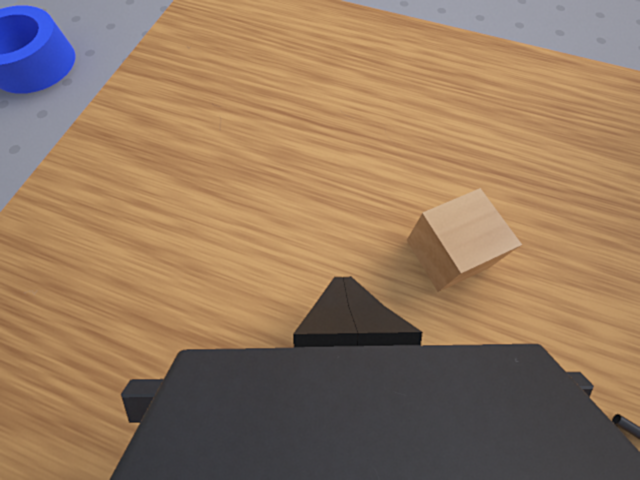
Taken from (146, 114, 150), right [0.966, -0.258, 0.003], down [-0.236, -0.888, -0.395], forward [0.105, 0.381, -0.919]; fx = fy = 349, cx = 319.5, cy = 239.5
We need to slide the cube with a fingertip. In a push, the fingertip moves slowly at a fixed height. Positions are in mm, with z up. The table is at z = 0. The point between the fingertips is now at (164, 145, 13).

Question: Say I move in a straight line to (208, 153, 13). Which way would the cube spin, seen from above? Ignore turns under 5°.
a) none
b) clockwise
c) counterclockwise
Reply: a
